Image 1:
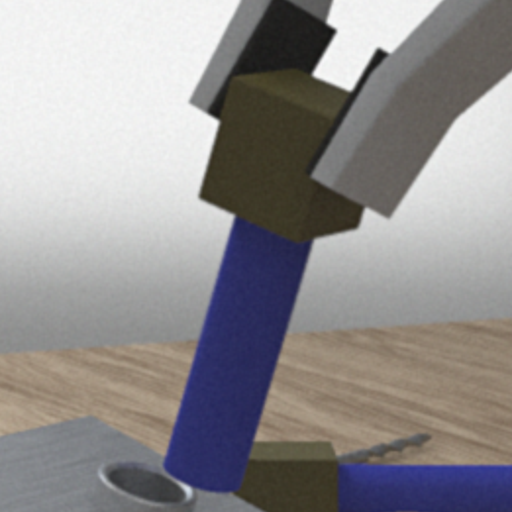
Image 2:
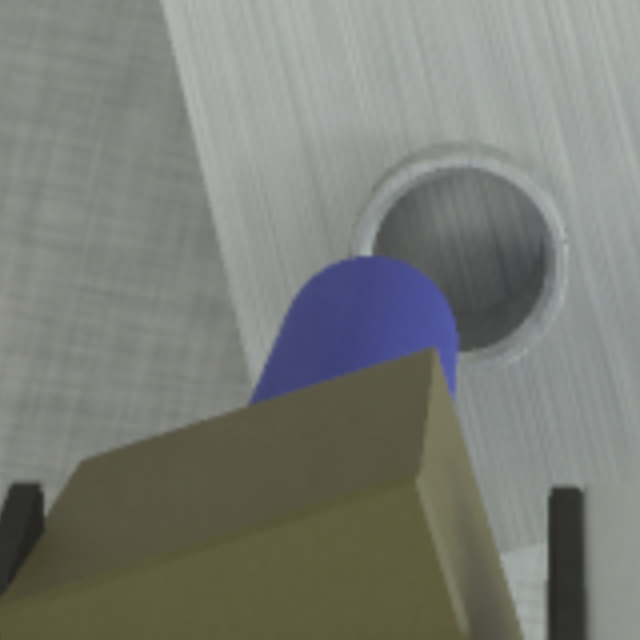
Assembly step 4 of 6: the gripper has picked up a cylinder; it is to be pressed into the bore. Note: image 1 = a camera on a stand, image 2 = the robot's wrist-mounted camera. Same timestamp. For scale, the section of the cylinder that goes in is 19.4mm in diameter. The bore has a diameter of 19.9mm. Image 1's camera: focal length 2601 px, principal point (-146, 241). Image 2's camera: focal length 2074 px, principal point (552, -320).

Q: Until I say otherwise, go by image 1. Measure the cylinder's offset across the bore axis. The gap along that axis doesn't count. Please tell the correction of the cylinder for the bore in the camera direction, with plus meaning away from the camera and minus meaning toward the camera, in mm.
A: +1.8 mm
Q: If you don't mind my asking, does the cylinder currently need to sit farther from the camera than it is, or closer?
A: farther
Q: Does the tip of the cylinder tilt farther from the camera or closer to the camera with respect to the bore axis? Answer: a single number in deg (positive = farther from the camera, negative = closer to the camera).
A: 0.0
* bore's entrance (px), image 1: (148, 482)
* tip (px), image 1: (201, 474)
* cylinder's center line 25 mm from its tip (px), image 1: (229, 381)
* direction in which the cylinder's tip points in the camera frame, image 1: [-0.22, 0.92, 0.33]
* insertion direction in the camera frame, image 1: [-0.22, 0.92, 0.33]
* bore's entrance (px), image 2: (458, 265)
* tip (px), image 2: (369, 345)
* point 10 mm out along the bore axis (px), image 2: (456, 285)
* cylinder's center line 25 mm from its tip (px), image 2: (353, 412)
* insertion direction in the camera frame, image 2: [-0.03, 0.06, 1.00]
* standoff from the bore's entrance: 0.67 cm
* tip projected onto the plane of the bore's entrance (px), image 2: (372, 330)
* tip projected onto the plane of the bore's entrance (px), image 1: (194, 498)
